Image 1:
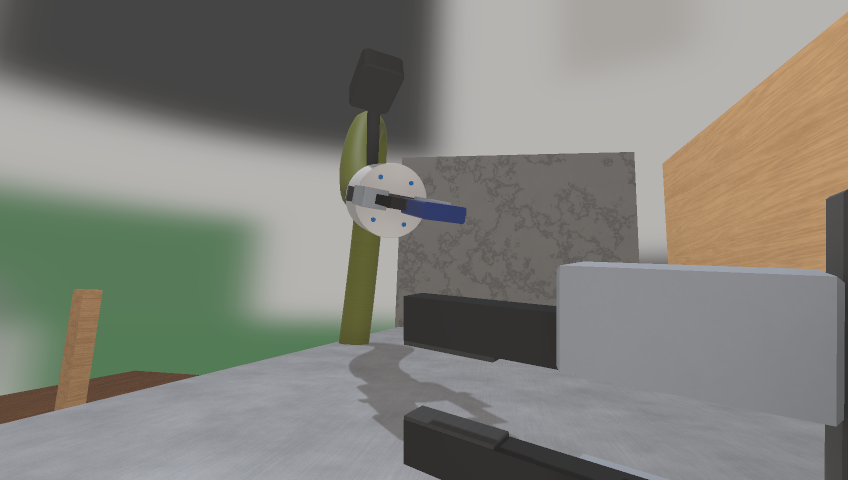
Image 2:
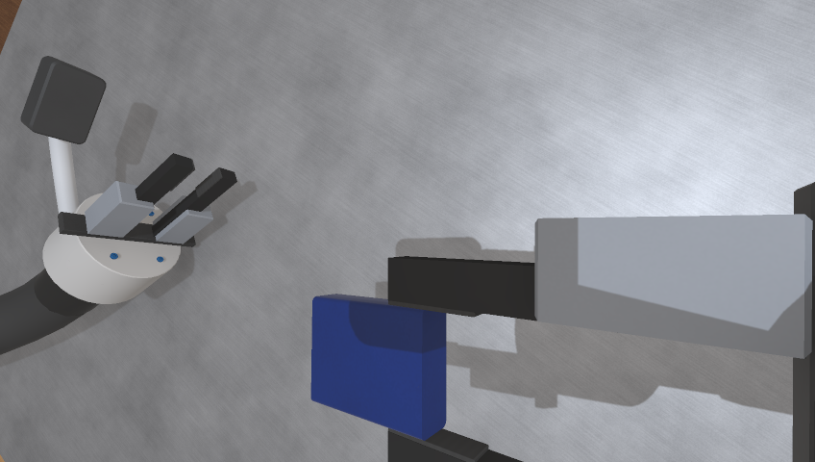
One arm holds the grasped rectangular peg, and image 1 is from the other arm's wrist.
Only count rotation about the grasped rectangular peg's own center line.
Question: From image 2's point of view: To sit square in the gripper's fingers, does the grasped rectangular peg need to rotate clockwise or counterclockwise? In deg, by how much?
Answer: 2° counterclockwise
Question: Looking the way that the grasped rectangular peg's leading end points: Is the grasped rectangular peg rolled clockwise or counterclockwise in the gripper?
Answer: Clockwise
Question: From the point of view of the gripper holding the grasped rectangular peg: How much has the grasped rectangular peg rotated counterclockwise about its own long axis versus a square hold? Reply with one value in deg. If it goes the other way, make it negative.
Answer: -2
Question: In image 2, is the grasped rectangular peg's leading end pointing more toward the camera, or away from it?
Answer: Away
